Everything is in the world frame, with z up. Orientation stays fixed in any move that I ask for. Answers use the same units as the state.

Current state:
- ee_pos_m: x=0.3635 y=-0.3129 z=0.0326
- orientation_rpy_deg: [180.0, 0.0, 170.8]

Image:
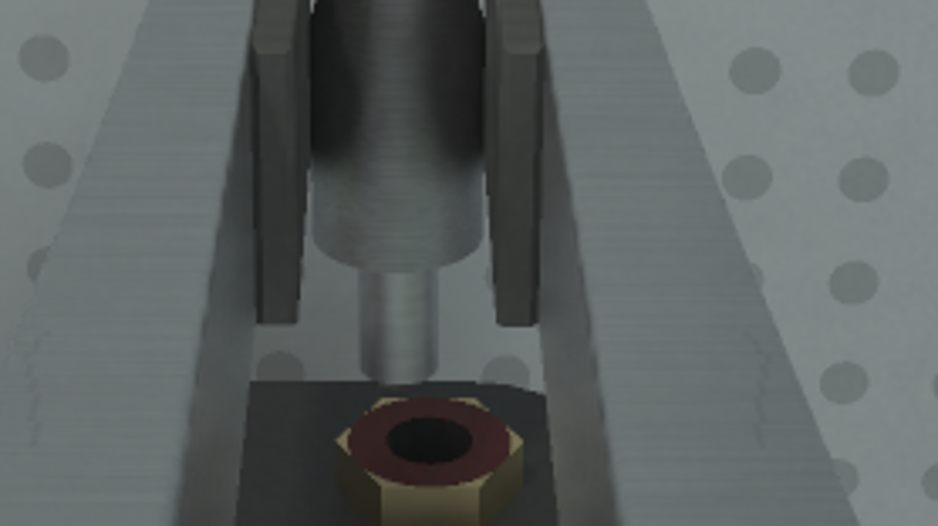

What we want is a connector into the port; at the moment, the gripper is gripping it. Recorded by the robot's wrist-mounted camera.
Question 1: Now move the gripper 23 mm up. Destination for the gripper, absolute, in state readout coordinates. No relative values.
x=0.3635 y=-0.3129 z=0.0556

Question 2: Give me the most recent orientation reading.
[180.0, 0.0, 170.8]
